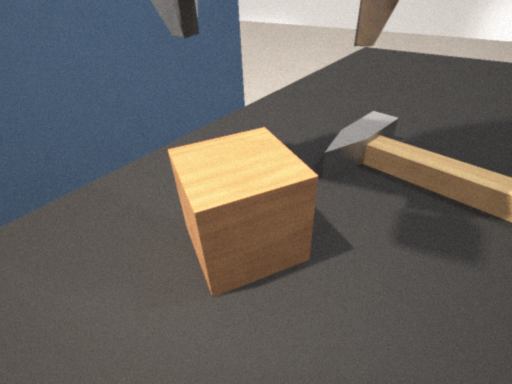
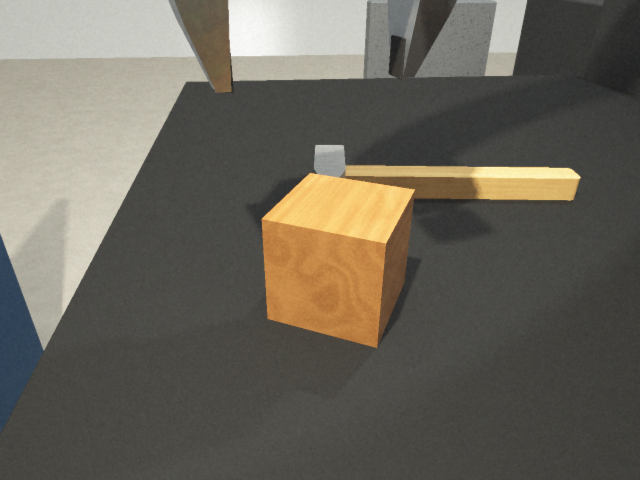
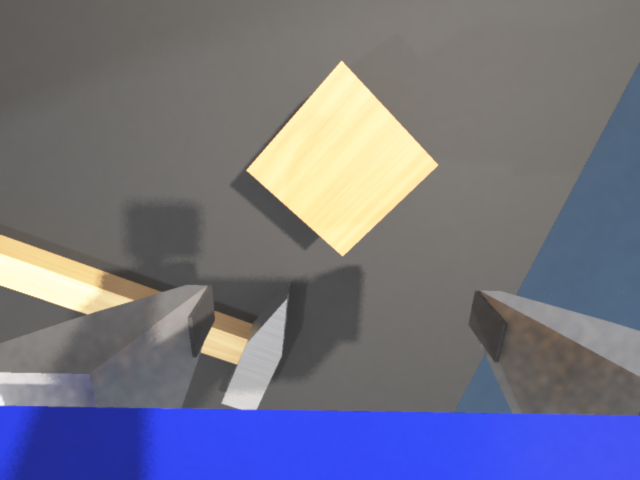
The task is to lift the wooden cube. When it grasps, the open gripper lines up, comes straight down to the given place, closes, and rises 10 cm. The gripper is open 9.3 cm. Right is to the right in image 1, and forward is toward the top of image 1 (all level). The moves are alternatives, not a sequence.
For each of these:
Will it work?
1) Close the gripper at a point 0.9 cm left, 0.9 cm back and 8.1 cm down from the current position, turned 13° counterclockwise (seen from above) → No
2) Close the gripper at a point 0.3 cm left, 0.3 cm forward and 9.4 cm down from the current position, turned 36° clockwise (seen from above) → No
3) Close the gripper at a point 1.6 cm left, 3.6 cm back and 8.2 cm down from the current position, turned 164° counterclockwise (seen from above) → Yes
